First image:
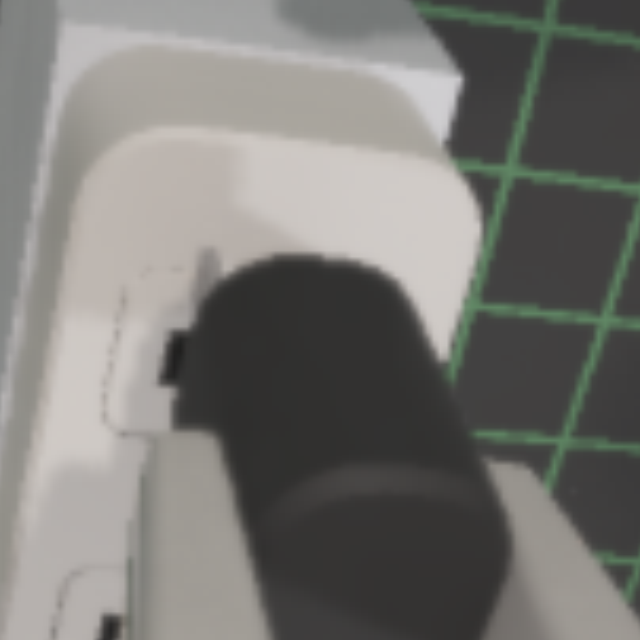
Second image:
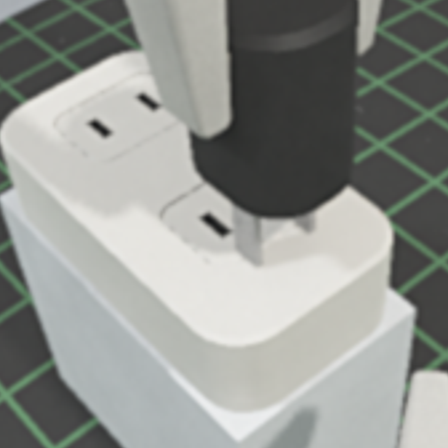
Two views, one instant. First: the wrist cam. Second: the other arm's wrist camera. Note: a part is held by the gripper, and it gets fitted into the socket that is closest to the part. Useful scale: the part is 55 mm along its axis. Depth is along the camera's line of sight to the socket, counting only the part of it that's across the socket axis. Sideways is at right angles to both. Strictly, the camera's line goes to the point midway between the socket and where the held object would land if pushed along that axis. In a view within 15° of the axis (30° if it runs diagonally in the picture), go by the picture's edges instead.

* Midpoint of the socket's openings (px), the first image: [231, 364]
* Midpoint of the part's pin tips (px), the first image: [260, 277]
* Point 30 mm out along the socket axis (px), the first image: [277, 535]
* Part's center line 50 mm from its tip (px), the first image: [357, 580]
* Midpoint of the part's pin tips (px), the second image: [275, 241]
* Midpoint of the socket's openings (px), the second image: [241, 208]
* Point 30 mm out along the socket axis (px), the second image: [231, 84]
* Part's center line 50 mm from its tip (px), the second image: [265, 14]
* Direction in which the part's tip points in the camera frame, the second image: [0.01, 0.56, 0.83]
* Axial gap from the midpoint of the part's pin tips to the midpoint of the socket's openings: 0.2 mm
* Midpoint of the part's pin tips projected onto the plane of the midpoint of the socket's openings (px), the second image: [275, 241]
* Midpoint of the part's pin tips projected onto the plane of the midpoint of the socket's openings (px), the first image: [260, 277]
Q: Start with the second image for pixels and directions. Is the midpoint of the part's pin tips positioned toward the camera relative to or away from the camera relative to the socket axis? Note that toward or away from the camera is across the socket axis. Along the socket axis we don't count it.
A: Toward
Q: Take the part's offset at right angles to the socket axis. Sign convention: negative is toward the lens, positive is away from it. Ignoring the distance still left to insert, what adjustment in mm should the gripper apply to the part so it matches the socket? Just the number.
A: 9.3
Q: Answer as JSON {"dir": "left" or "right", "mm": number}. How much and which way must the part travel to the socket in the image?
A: {"dir": "left", "mm": 6.0}
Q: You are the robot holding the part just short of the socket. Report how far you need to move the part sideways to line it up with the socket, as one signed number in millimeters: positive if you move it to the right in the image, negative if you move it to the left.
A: -6.0 mm
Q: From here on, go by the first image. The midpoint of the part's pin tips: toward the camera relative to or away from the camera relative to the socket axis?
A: Toward
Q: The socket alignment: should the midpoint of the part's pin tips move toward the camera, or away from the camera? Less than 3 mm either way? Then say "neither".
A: Away
